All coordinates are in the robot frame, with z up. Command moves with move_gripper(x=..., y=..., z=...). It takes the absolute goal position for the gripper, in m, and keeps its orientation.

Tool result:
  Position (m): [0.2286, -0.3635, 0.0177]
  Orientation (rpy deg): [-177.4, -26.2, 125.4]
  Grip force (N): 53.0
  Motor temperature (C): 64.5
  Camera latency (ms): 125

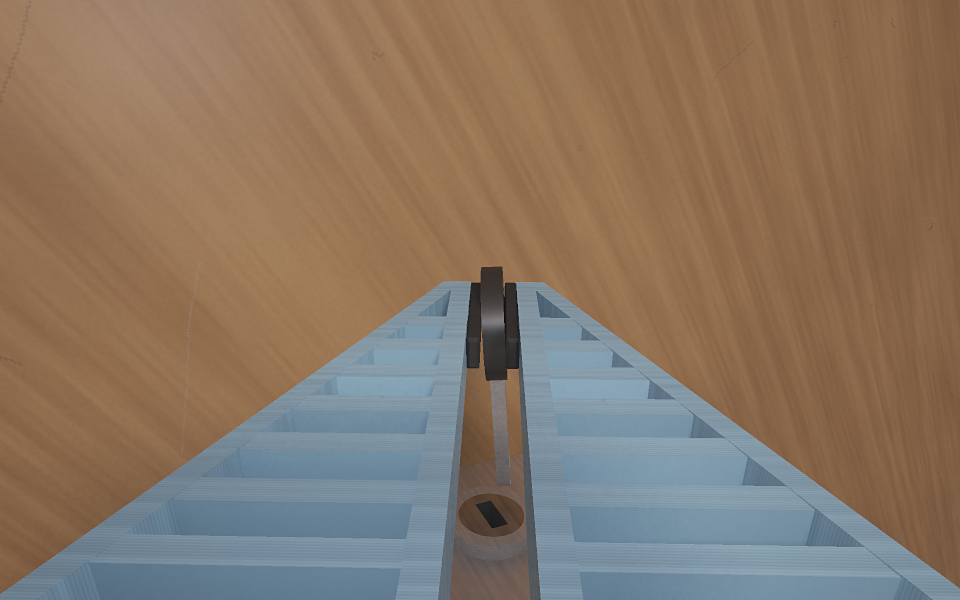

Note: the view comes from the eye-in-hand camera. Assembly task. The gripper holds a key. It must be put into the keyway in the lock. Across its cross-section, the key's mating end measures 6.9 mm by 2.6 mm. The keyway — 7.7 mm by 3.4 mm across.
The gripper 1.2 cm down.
move_gripper(x=0.2286, y=-0.3635, z=0.0057)
